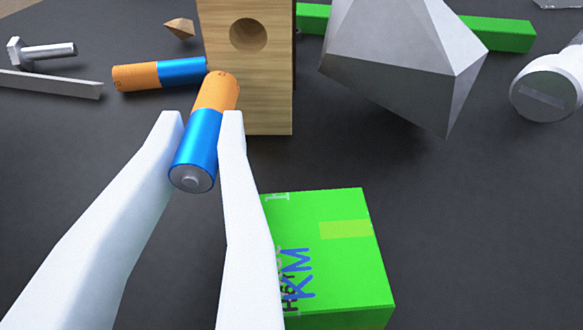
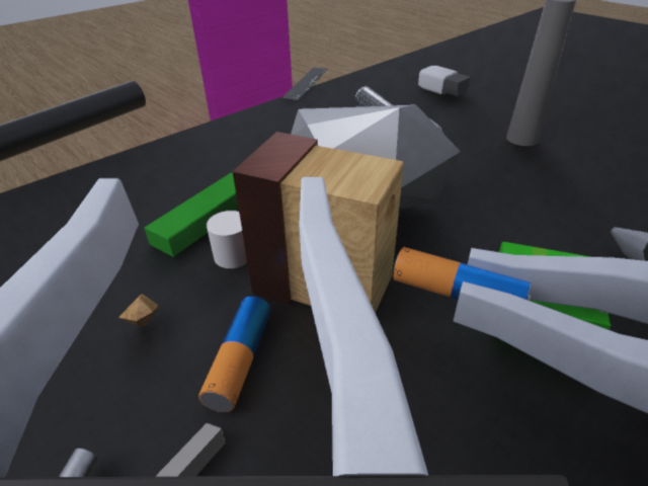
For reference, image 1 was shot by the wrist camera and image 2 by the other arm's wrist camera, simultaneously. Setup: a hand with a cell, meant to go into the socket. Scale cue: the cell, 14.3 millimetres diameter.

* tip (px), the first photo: (221, 85)
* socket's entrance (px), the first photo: (248, 36)
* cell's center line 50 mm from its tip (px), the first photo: (191, 179)
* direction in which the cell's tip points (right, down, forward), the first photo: [0.06, -0.72, 0.69]
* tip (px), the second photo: (398, 263)
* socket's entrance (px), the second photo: (389, 211)
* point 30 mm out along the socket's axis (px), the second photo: (463, 228)
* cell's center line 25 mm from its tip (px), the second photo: (459, 281)
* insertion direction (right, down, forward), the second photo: [-0.92, -0.24, 0.32]
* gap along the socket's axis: 8 mm
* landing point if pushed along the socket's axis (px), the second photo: (379, 258)
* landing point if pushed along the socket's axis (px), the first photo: (224, 74)

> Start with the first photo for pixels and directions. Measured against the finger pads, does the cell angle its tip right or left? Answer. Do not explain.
right

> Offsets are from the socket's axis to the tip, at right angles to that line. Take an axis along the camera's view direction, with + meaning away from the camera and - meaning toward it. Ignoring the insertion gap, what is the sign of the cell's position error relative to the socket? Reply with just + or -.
+

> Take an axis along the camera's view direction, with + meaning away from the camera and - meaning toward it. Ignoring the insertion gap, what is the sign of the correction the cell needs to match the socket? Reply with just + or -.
-

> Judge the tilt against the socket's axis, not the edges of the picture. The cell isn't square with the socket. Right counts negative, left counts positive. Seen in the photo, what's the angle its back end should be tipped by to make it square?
-3°

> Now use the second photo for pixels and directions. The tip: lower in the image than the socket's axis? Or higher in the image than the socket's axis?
lower

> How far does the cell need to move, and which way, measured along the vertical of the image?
20 mm toward the top
